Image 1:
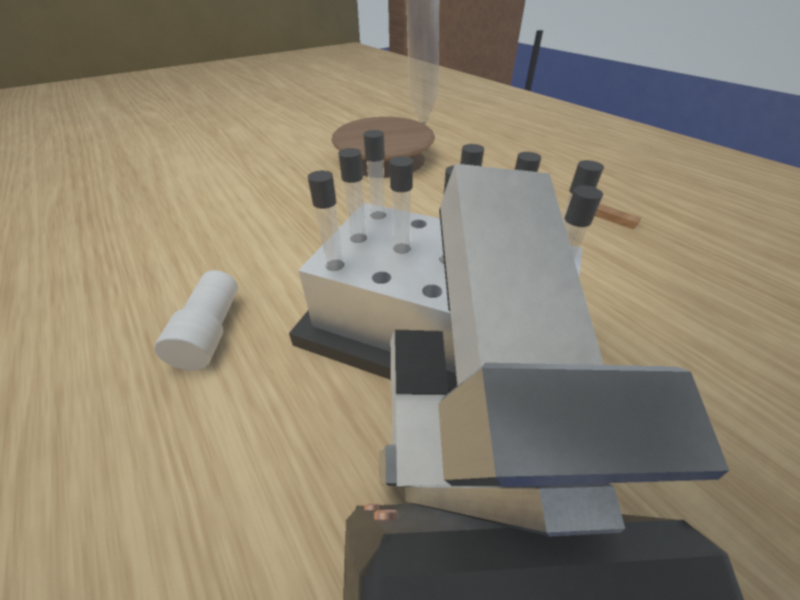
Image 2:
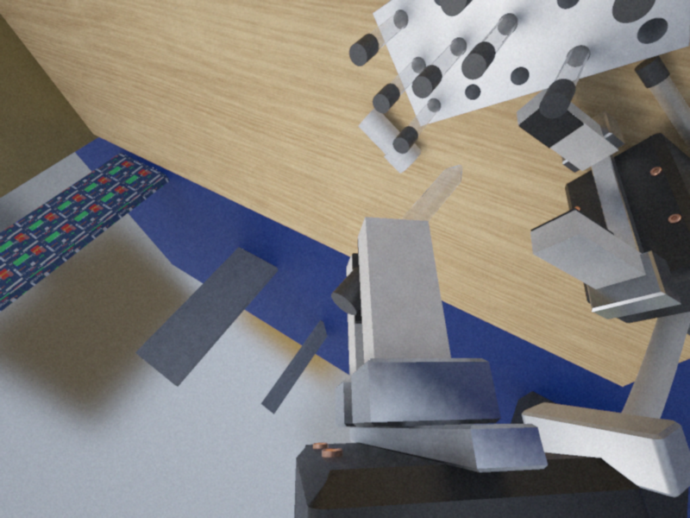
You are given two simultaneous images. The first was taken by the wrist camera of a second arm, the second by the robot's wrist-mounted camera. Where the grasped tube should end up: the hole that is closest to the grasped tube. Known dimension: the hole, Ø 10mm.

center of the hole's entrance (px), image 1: (432, 291)
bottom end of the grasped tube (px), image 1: (423, 122)
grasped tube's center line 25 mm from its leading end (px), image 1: (423, 29)
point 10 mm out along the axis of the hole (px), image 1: (433, 275)
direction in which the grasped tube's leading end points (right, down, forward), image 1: [0.05, 0.78, 0.63]
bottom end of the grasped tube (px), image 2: (460, 166)
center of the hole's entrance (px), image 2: (519, 76)
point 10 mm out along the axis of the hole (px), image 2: (514, 84)
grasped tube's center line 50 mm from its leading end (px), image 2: (402, 234)
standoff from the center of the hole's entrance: 78 mm
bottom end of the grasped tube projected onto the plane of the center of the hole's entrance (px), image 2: (510, 87)
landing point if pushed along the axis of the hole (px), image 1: (417, 294)
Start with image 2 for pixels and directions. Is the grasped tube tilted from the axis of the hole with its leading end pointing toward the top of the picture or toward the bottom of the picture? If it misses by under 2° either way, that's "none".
none
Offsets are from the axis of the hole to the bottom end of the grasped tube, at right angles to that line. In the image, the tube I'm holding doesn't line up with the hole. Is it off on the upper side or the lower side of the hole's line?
lower
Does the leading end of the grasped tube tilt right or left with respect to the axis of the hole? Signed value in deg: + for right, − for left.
5.5
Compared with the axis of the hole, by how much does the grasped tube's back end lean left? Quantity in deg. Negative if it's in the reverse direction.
5.5
